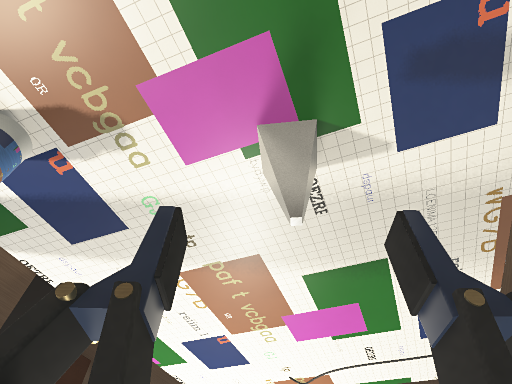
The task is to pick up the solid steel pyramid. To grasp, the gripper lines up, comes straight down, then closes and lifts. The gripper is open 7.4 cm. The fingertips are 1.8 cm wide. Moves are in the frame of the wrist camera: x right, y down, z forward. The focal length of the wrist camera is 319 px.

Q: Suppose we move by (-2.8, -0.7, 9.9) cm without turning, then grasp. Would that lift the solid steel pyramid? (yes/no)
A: no

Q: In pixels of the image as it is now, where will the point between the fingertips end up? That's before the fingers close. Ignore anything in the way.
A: (230, 199)

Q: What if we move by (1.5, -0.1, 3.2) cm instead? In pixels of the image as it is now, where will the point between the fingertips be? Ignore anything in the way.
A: (312, 217)

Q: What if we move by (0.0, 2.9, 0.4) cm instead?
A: (285, 303)
